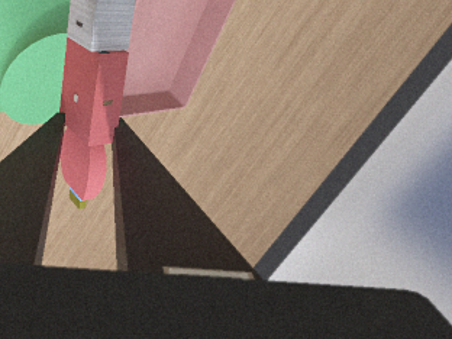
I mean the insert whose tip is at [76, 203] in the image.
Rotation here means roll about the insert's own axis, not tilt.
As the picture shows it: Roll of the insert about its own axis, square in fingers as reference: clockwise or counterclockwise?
Counterclockwise
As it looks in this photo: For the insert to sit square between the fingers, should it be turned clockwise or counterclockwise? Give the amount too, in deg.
Clockwise, 30°
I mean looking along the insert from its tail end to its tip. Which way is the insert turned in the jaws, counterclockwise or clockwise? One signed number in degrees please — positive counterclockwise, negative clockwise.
30
